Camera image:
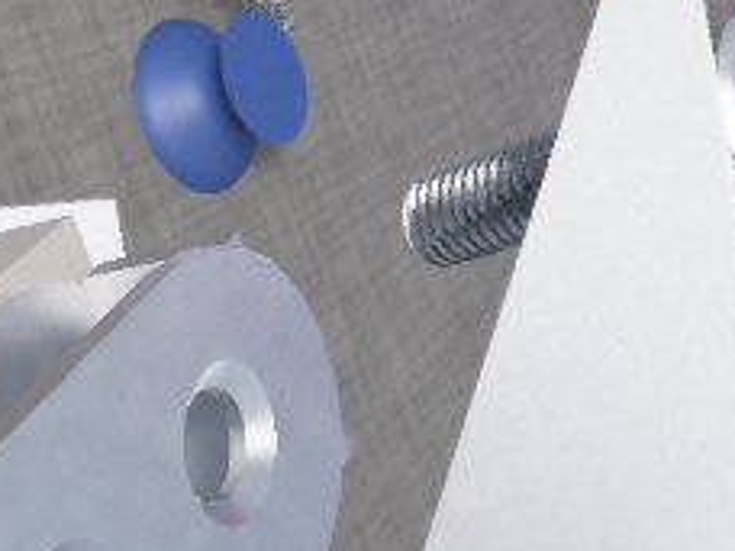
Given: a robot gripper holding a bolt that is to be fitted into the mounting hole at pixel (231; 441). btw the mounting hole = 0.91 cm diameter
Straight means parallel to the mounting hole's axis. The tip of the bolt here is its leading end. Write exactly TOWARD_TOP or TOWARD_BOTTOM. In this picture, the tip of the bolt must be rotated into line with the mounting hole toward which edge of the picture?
TOWARD_TOP

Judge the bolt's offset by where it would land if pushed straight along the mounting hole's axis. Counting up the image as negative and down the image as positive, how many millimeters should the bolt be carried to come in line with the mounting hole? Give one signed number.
+14.0 mm

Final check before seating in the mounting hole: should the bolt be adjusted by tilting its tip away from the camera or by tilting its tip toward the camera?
It should be adjusted by tilting its tip 14° toward the camera.
